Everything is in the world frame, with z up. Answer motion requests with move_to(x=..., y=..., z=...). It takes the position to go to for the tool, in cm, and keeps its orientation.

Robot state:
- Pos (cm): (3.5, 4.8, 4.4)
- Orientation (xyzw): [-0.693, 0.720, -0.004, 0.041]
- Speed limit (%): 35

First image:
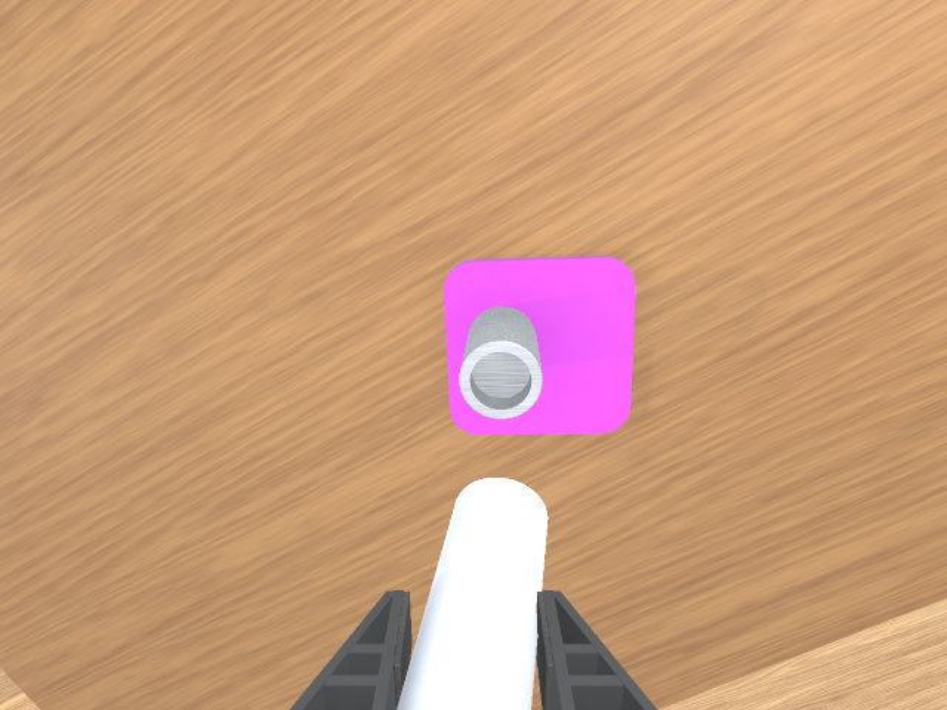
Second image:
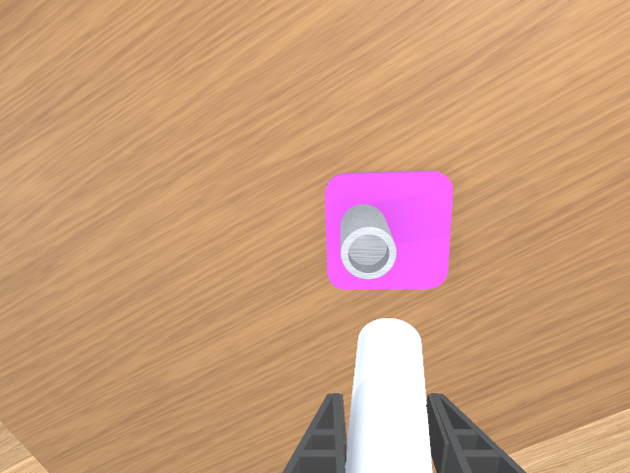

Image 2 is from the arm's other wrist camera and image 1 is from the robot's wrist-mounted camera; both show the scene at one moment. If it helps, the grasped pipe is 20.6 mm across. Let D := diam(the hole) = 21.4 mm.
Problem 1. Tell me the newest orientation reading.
[-0.693, 0.720, -0.004, 0.041]
